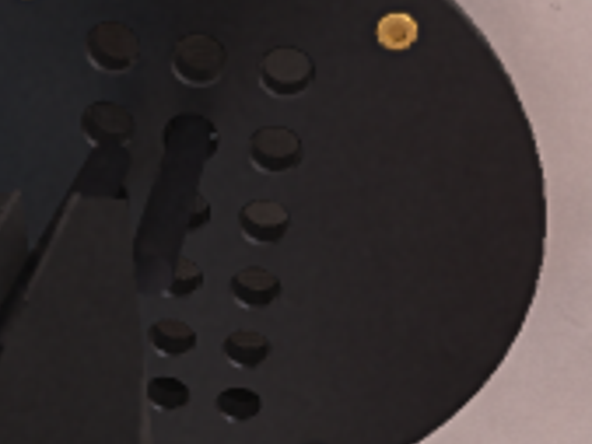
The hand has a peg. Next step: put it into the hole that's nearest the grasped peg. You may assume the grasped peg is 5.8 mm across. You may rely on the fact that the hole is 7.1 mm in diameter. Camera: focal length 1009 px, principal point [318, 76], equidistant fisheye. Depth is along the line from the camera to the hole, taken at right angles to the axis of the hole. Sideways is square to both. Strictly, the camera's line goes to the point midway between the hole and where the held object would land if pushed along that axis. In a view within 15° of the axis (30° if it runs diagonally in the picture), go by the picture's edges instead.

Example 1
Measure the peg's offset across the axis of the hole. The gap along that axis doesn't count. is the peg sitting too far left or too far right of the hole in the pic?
too far right
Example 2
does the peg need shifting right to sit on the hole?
no
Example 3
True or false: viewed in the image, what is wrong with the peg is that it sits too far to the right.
True
